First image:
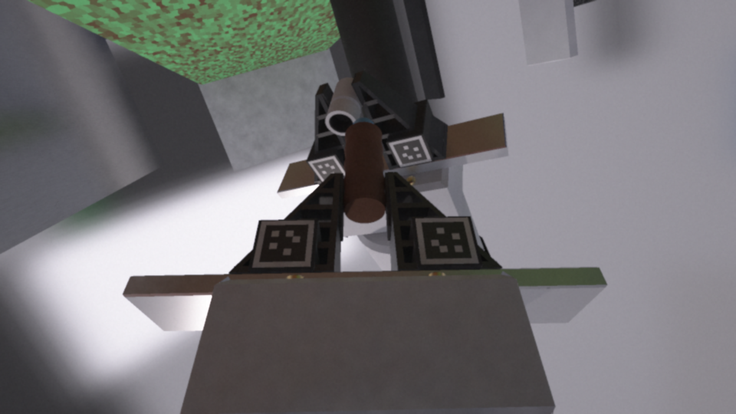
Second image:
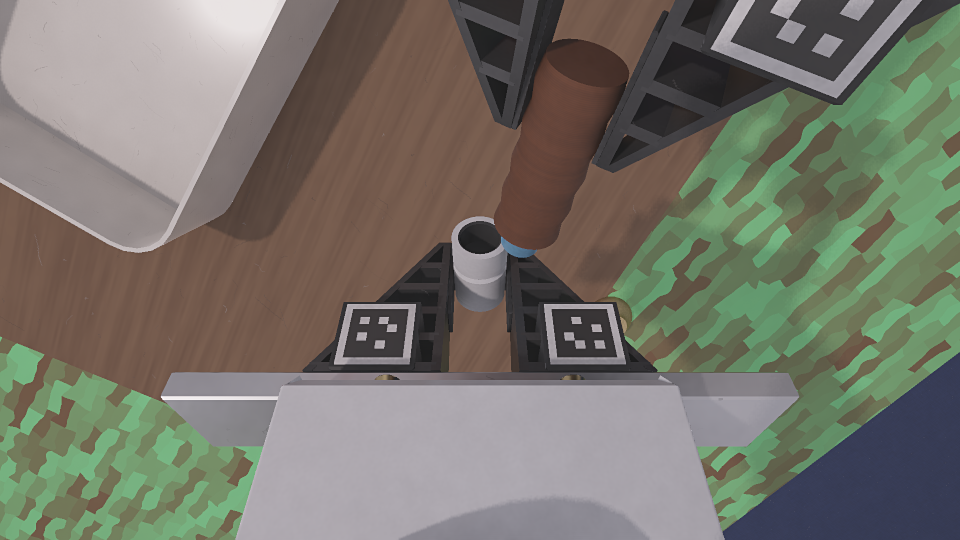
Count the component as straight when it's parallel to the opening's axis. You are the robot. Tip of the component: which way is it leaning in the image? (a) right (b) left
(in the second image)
b
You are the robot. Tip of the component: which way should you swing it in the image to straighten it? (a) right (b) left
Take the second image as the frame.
a
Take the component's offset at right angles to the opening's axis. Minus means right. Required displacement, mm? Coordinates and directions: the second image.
9 mm
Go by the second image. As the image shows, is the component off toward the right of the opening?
Yes
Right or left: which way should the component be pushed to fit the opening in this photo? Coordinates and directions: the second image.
It should be pushed to the left.
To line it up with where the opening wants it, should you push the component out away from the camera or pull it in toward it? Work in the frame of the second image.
Push out
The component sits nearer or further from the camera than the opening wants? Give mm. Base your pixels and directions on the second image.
Nearer, 2 mm.
